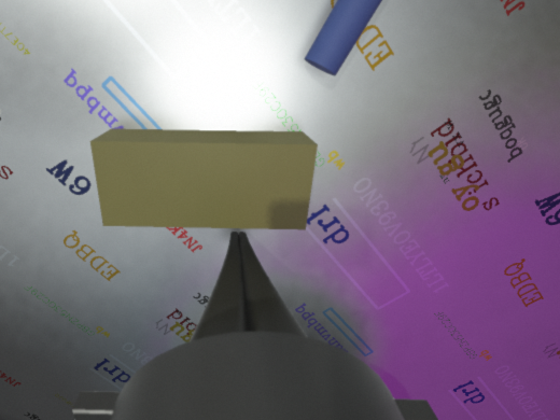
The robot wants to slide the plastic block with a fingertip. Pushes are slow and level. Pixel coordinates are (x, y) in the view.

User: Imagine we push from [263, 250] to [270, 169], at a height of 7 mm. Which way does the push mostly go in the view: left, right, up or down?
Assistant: up

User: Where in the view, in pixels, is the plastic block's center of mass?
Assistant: [205, 177]

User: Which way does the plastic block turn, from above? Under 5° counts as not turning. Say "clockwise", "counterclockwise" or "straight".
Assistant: counterclockwise
